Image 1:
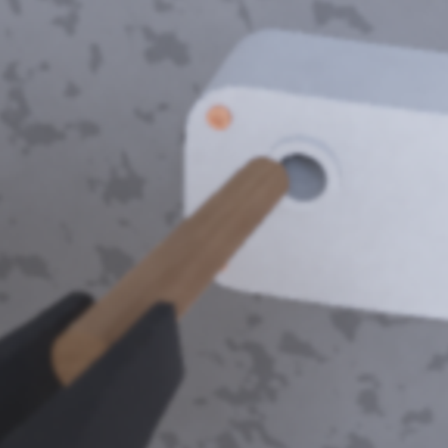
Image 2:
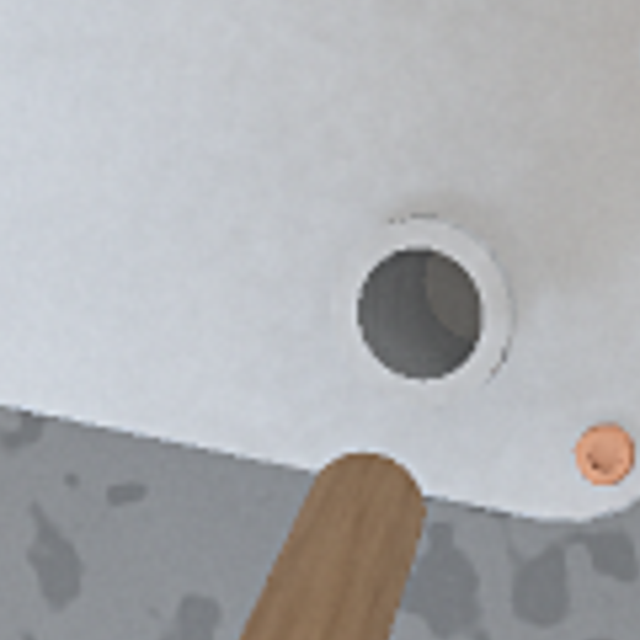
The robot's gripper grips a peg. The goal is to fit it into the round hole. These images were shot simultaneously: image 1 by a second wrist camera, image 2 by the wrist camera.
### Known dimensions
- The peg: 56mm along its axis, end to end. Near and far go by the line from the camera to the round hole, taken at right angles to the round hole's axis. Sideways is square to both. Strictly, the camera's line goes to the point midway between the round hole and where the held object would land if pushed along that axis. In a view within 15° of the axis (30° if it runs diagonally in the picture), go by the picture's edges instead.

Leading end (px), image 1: (264, 180)
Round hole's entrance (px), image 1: (300, 177)
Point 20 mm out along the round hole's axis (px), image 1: (276, 241)
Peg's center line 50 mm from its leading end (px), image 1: (114, 338)
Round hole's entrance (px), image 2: (420, 314)
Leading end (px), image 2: (366, 509)
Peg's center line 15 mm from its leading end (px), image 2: (330, 603)
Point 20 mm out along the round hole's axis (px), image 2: (353, 349)
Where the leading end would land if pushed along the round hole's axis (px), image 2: (429, 454)
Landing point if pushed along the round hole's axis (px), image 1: (290, 122)

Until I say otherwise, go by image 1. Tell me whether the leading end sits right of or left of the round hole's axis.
Left

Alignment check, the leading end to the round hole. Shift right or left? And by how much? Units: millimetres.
Right, 5 mm

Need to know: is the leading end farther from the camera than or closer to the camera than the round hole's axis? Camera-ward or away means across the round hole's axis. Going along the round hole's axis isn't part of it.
Closer

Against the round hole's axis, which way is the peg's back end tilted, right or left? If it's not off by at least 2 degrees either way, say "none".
Left

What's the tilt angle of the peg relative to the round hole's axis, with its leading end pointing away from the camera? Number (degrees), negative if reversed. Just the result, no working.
5

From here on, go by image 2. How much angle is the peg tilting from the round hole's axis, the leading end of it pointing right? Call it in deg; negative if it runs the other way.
-4

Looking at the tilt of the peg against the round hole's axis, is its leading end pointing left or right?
Left

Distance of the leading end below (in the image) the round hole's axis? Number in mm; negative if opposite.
9
